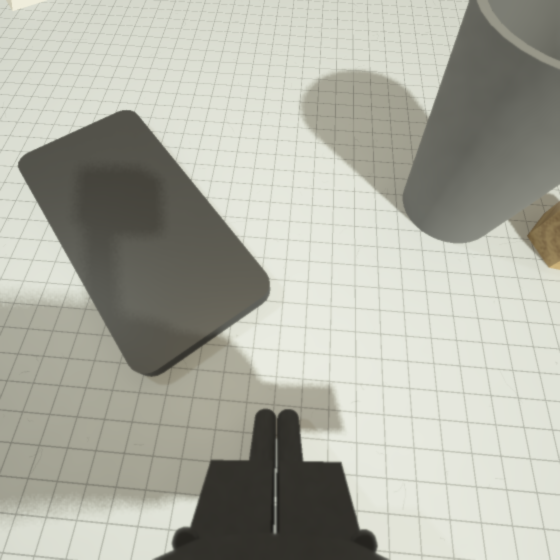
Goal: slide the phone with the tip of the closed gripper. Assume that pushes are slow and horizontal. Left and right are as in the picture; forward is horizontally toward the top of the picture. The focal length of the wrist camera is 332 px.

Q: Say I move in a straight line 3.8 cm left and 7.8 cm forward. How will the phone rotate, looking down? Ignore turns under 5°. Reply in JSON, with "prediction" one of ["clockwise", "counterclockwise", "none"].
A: {"prediction": "counterclockwise"}

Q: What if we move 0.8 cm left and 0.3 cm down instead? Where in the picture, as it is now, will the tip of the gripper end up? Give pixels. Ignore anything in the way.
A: (257, 422)

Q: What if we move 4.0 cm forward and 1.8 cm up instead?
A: (277, 320)

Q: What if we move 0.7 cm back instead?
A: (276, 441)

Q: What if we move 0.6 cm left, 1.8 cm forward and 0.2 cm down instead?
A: (264, 379)
